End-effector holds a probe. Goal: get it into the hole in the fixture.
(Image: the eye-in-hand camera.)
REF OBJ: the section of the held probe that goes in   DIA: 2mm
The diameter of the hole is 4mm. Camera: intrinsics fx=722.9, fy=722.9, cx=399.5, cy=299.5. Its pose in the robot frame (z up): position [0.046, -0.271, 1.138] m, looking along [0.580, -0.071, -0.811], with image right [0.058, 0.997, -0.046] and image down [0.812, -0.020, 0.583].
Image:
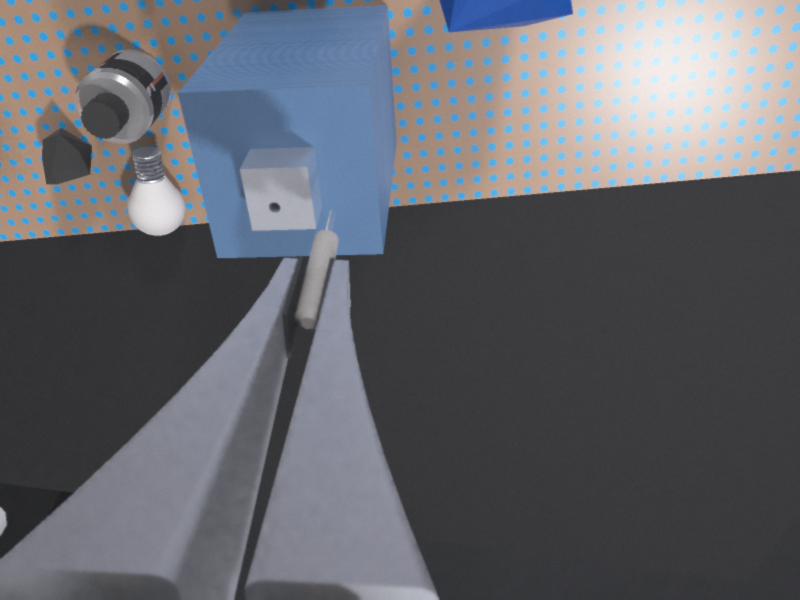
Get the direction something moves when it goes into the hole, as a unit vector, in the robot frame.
[0.00, 0.00, -1.00]
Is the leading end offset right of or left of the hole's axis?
Right
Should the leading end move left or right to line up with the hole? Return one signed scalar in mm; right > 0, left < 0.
-19
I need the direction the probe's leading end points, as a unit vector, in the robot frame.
[-0.04, 0.00, -1.00]
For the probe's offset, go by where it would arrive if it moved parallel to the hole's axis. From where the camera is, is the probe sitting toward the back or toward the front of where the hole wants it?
front
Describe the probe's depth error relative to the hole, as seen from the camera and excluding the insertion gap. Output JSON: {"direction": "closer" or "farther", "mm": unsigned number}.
{"direction": "closer", "mm": 8}
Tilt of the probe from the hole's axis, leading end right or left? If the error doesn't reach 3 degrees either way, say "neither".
neither
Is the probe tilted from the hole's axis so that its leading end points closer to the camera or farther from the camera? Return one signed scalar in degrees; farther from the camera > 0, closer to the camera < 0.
-2
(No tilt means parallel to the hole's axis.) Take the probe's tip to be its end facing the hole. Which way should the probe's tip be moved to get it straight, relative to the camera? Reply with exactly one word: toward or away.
away
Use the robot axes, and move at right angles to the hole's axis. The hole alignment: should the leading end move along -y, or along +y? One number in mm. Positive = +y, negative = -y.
-21
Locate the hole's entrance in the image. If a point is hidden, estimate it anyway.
(274, 207)
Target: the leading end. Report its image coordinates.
(333, 207)
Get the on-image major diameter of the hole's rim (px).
12 px
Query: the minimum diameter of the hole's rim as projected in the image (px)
10 px
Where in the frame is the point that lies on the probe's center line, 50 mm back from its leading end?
(313, 298)
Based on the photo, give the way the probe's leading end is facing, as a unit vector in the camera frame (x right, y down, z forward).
[0.04, -0.62, 0.78]
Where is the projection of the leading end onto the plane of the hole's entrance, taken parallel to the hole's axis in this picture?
(334, 206)
